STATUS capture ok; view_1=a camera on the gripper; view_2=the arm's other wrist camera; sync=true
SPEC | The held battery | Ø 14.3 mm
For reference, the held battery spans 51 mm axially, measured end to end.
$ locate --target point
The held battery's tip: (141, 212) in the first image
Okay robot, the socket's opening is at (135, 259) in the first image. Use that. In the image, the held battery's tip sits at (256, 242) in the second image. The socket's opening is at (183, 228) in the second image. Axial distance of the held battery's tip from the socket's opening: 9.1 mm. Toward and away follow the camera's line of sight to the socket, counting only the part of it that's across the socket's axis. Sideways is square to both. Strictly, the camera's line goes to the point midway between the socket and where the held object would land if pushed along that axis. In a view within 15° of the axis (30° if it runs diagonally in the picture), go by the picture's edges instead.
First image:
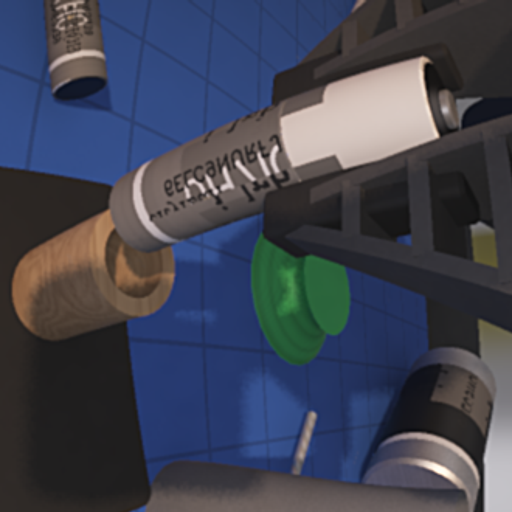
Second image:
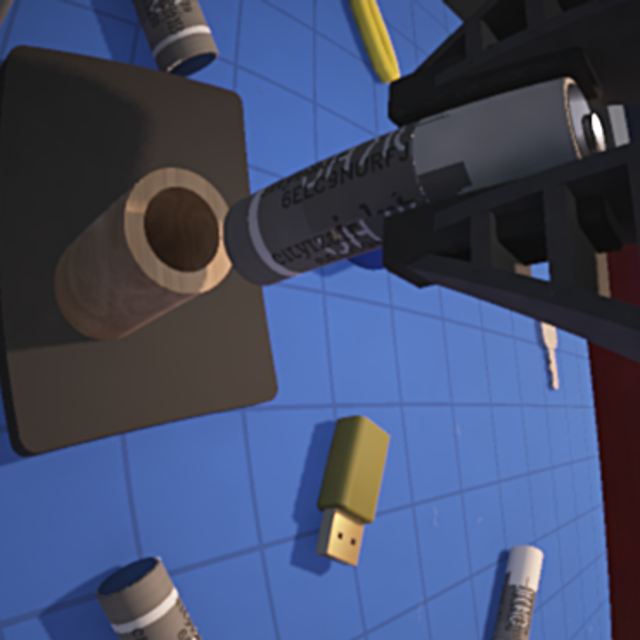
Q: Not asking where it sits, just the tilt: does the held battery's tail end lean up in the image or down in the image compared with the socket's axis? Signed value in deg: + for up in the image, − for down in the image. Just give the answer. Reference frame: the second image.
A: -2
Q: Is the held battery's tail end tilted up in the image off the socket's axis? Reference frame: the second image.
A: no
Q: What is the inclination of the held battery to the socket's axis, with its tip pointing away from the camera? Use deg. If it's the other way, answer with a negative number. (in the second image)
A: -1
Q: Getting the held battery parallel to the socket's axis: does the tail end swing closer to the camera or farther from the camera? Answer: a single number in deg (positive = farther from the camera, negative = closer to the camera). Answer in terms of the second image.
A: -1
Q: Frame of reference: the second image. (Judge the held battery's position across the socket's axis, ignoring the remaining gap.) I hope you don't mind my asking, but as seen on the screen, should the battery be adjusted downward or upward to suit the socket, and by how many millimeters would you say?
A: Upward, 7.8 mm
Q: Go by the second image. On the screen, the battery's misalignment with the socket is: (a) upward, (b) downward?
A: (b) downward
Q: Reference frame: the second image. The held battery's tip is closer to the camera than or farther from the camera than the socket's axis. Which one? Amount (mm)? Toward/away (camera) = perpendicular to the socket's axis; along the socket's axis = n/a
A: farther, 3.3 mm
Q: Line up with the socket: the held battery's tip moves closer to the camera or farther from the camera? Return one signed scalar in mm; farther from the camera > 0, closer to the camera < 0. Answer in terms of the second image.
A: -3.3
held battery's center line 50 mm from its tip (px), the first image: (443, 110)
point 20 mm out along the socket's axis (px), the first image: (219, 231)
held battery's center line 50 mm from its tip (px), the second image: (587, 135)
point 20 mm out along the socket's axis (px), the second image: (270, 175)
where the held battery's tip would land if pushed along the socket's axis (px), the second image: (219, 261)
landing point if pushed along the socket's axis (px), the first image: (106, 228)
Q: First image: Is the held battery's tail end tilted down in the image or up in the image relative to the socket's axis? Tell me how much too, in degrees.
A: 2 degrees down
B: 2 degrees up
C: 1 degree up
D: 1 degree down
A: B
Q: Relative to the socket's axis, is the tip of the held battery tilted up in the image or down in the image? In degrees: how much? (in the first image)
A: down, 2 degrees
